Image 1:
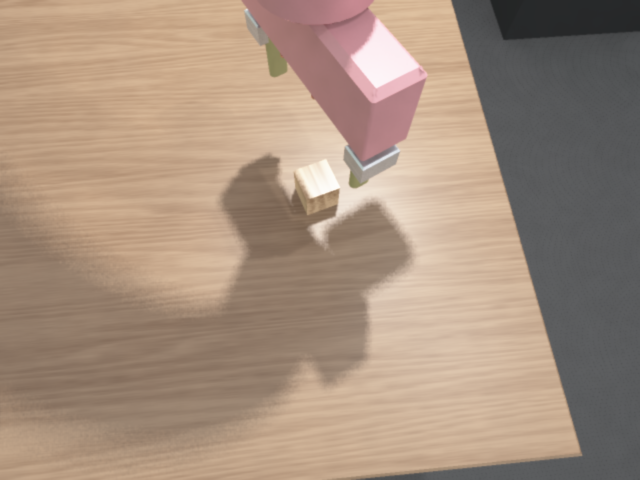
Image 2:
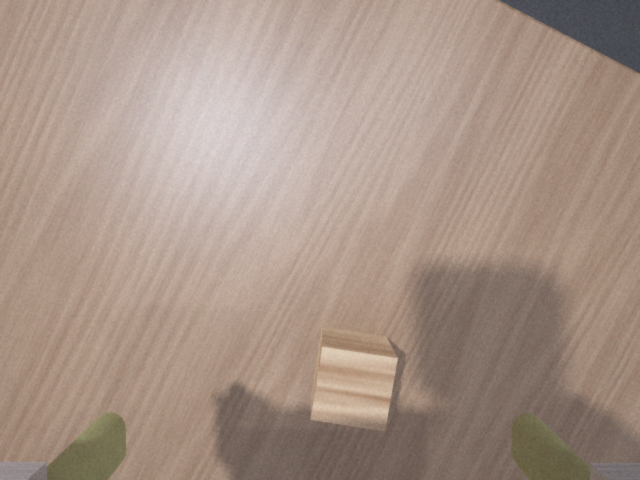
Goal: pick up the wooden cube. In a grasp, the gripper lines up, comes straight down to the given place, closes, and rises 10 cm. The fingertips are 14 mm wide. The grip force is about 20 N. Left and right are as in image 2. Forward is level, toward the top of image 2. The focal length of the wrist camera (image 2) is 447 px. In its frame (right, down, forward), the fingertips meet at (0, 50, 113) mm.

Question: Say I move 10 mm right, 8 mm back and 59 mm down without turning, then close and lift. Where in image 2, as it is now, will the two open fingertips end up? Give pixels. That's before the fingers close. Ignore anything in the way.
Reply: (220, 377) and (469, 377)

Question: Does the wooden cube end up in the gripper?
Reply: Yes

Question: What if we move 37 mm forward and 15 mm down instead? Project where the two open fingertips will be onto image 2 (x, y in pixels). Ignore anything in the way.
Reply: (147, 282) and (490, 283)

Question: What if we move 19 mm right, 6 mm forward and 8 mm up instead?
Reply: (194, 426) and (604, 427)

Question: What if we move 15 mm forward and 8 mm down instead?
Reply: (138, 367) and (496, 367)
